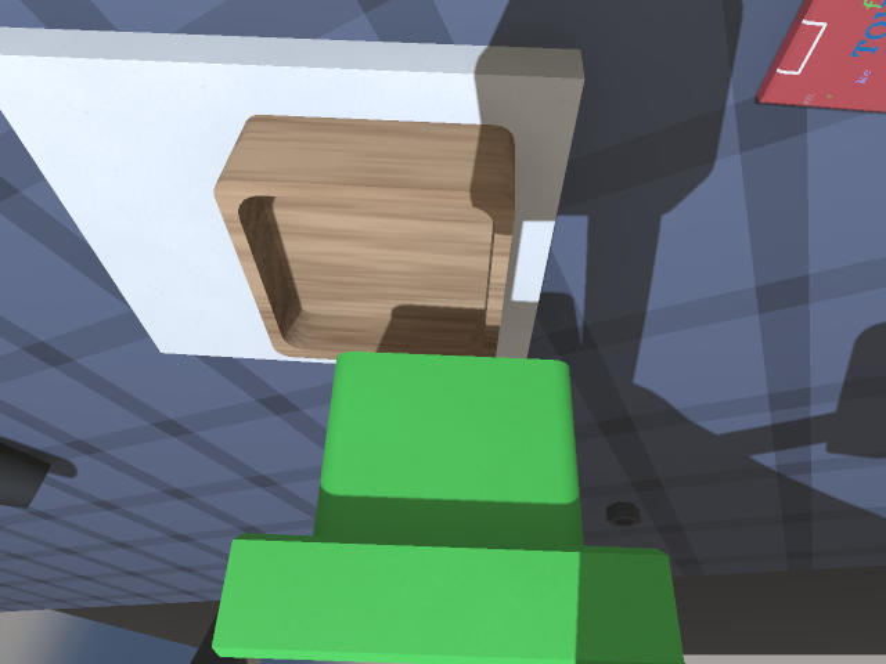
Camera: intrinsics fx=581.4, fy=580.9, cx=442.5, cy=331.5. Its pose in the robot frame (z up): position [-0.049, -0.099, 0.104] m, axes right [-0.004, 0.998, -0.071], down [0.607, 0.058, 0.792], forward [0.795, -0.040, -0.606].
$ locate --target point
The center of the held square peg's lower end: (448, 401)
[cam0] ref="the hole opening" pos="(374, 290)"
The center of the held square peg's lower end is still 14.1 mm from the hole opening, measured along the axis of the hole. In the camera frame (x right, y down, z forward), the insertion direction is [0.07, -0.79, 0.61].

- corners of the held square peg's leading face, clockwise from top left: (333, 350), (573, 360), (533, 437), (356, 430)
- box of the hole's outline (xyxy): [230, 194, 497, 361]
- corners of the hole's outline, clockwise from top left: (230, 194), (497, 207), (481, 361), (286, 349)
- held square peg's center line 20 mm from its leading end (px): (446, 499)
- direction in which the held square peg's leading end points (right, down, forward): [0.03, -0.88, 0.48]
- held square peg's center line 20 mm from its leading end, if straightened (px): (441, 494)
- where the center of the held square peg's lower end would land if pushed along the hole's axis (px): (453, 345)
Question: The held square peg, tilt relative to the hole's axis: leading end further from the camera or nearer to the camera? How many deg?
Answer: nearer, 8°
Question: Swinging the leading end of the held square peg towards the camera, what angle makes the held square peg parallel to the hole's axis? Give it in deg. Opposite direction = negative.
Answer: -8
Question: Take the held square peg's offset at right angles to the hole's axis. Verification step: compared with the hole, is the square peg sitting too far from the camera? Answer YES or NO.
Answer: YES
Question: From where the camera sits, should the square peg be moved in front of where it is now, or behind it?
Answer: in front
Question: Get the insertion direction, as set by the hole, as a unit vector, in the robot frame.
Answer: [0.00, 0.00, -1.00]
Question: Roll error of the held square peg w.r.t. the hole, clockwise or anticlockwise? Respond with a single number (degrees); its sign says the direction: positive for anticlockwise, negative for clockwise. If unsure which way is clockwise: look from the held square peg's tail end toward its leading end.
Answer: -2
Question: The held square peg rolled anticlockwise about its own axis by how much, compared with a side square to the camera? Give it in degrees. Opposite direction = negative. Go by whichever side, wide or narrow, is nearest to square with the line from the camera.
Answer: -2
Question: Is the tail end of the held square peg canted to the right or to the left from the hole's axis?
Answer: right
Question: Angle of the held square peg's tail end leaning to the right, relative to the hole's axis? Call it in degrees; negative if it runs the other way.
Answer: +3
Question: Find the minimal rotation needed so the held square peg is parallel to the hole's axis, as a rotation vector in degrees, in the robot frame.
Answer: [2, -8, 0]
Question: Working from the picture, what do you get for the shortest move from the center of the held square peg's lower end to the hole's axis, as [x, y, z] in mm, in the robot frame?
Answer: [-17.2, -15.8, 0.0]
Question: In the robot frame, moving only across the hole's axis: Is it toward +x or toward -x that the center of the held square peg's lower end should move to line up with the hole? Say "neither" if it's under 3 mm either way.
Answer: -x
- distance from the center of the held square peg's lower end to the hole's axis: 23.4 mm
